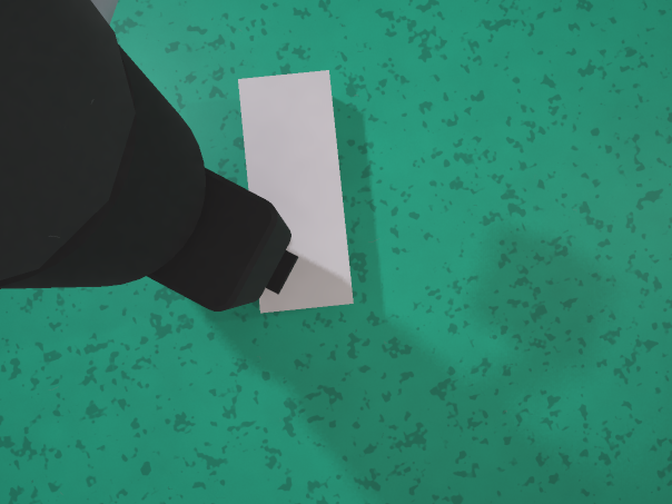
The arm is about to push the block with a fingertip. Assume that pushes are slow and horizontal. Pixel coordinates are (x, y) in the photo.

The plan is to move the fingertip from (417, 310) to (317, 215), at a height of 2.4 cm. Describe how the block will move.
It slides, and turns clockwise by about 25° (seen from above).
